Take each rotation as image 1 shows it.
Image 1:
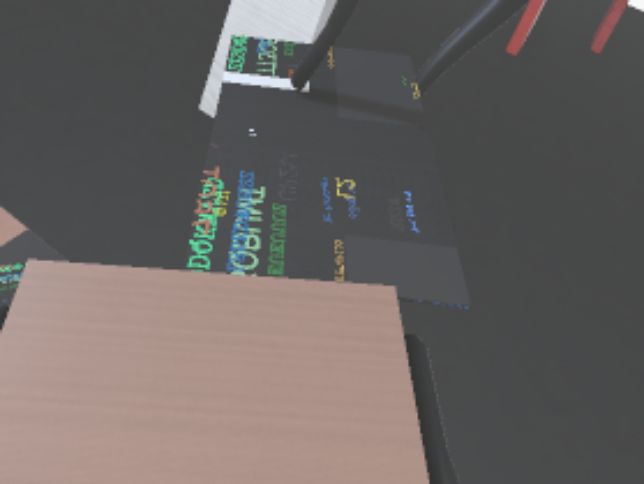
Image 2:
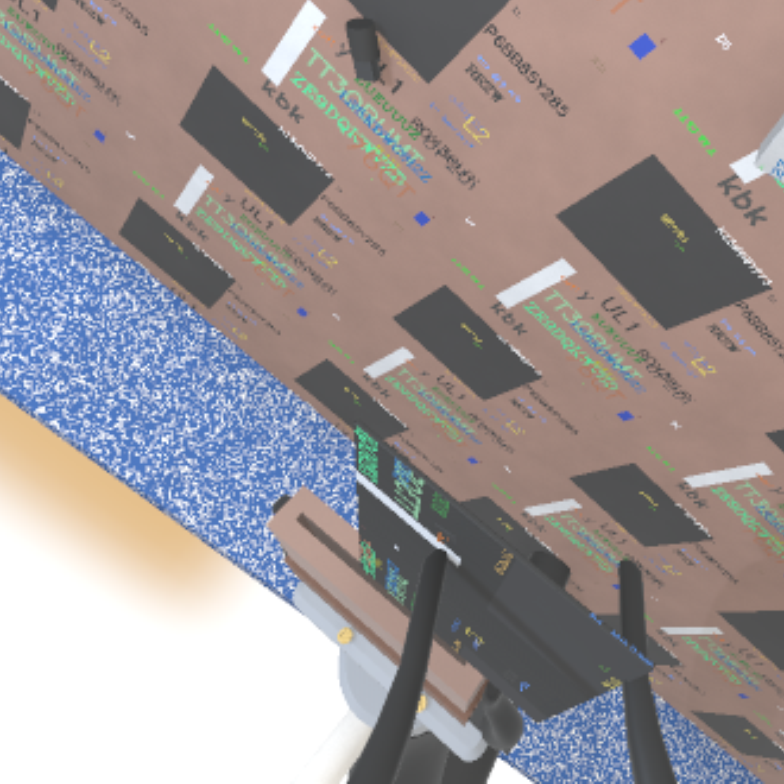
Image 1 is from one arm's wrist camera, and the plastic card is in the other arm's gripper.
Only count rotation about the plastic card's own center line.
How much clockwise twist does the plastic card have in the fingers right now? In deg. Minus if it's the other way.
-32

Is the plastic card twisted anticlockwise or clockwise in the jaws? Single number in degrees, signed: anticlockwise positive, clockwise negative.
32
